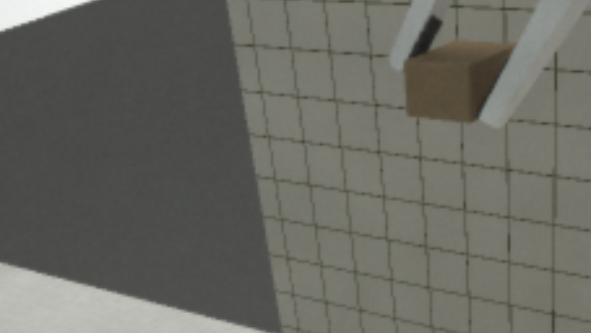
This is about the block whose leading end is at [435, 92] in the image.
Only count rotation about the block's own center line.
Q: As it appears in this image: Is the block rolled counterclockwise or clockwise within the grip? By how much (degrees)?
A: counterclockwise, 23 degrees
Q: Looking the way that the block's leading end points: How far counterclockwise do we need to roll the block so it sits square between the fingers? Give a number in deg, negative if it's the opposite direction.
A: 23
